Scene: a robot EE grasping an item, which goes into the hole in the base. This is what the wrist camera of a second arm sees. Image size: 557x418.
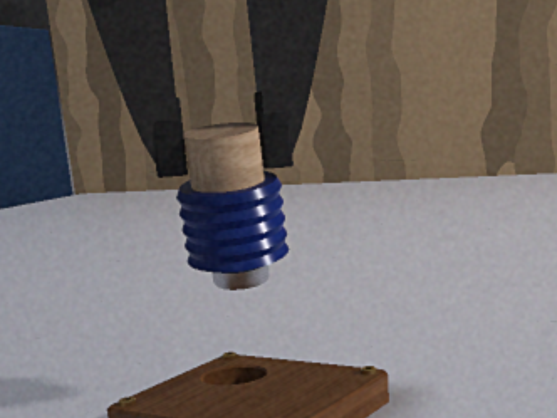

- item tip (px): (241, 279)
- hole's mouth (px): (234, 374)
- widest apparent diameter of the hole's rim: 64 px
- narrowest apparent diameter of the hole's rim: 18 px
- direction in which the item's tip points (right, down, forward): [0.10, 0.88, 0.46]
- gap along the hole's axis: 30.7 mm
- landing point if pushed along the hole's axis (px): (250, 370)
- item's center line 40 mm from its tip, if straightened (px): (229, 152)

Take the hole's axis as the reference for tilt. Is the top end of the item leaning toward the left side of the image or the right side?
Left side

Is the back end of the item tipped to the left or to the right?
left

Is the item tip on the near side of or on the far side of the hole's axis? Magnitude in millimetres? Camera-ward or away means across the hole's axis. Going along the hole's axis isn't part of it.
far side, 2.8 mm

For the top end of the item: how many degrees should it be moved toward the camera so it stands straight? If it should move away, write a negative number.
-10°

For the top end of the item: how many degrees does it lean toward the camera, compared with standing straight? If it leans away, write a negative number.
+10°
